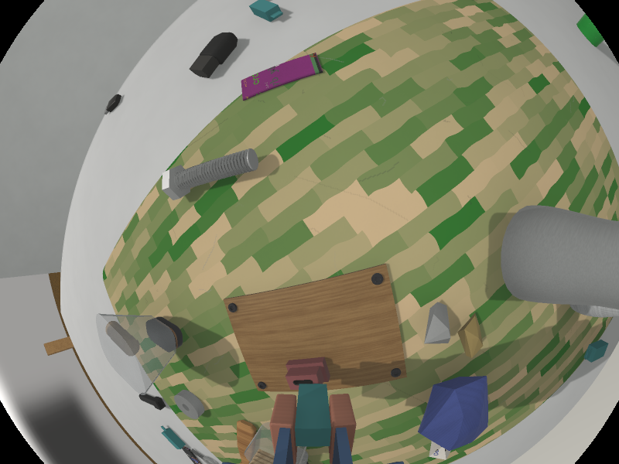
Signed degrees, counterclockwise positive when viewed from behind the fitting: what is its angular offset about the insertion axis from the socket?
-15
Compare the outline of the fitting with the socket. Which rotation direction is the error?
Clockwise
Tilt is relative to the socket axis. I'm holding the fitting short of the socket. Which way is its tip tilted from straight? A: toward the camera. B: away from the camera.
B
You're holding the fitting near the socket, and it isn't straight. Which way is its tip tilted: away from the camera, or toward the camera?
away
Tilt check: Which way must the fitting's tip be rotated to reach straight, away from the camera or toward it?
The tip must be rotated 7° toward the camera.
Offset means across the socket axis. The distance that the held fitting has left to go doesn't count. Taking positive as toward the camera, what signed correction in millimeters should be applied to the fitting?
-1.9 mm
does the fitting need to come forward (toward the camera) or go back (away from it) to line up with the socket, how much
back, 1.9 mm
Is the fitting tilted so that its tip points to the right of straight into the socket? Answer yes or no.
no
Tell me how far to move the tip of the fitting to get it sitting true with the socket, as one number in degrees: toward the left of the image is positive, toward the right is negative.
-12°
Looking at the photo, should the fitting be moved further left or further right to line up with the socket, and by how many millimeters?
Further left, 4.9 mm
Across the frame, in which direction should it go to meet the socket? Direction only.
left
